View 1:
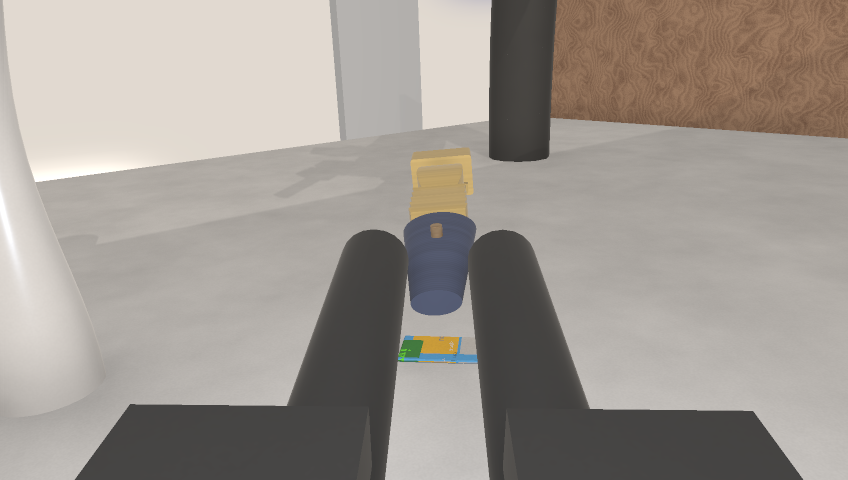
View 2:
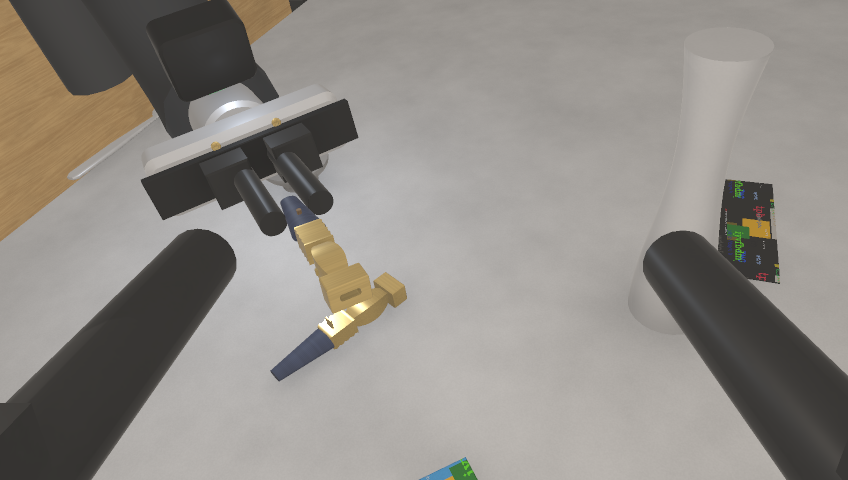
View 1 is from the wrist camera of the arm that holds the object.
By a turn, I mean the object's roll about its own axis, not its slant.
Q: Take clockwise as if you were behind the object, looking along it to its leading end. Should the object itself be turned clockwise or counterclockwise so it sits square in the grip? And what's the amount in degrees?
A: clockwise, 5°
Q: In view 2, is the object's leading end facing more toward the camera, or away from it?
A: toward
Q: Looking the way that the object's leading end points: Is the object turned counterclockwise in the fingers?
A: yes
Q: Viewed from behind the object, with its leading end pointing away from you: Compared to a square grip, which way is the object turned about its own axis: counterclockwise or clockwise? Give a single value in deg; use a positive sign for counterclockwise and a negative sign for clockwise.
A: 5
